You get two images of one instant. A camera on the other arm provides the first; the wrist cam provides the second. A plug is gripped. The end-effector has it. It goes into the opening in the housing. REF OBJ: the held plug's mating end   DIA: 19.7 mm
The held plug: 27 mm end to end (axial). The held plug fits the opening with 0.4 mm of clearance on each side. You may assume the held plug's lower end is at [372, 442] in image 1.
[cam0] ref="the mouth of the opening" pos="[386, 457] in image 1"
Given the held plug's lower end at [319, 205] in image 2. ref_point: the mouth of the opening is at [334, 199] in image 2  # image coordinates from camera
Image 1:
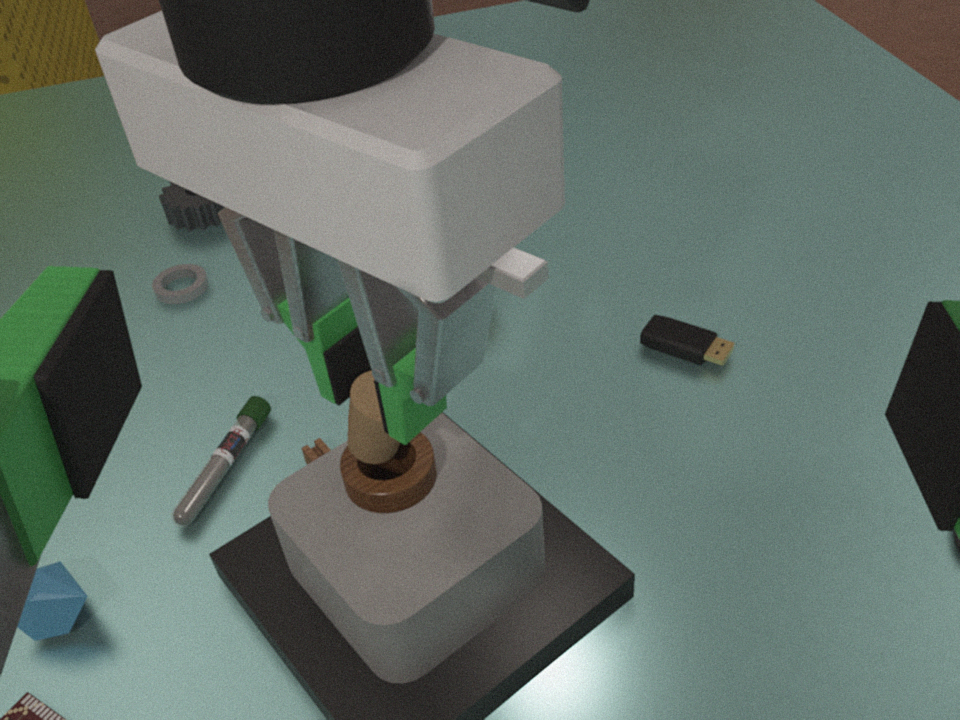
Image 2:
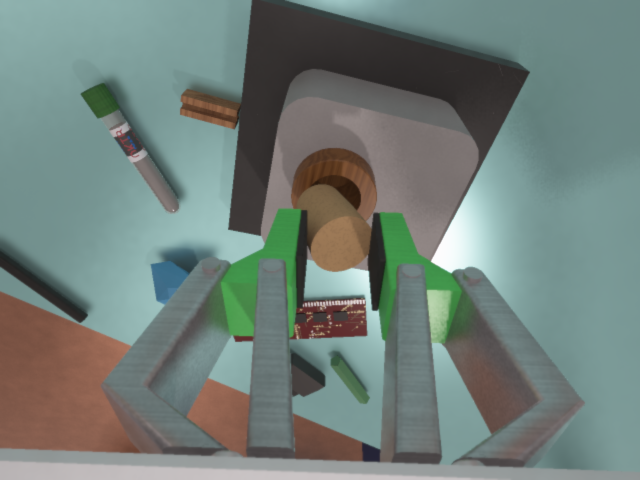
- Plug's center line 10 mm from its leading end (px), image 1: [376, 425]
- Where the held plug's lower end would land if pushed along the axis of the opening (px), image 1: [374, 451]
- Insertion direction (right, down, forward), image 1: [0.08, 0.74, 0.67]

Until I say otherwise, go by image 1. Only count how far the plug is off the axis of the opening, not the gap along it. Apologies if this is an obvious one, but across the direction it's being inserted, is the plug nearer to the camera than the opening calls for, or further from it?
further

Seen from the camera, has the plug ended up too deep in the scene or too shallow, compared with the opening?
Too deep
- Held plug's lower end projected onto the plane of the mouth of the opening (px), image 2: [319, 199]
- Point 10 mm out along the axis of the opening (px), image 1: [382, 437]
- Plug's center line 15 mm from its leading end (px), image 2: [331, 226]

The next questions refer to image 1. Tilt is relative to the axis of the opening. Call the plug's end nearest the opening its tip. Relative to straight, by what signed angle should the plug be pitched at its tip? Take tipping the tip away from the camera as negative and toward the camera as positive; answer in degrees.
+12°

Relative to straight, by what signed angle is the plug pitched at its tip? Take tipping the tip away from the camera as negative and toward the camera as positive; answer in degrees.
-12°
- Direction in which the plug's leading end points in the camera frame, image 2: [-0.29, -0.54, 0.79]

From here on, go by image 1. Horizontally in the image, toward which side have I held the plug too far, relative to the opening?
The left.

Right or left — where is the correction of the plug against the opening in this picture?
Right

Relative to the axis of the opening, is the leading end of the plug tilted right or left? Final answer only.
Left

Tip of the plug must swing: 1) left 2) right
2

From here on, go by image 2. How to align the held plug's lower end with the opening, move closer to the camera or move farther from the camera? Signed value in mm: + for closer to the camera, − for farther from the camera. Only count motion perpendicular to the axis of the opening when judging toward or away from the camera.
0.3
